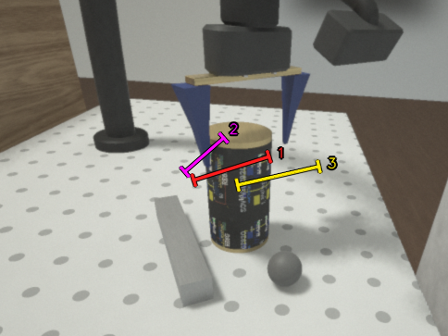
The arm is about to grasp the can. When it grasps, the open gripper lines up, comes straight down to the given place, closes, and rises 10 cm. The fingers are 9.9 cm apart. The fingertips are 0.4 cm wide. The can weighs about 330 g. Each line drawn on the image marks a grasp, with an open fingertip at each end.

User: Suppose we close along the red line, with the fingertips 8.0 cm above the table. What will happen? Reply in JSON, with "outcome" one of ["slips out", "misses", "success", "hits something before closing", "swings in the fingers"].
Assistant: {"outcome": "success"}
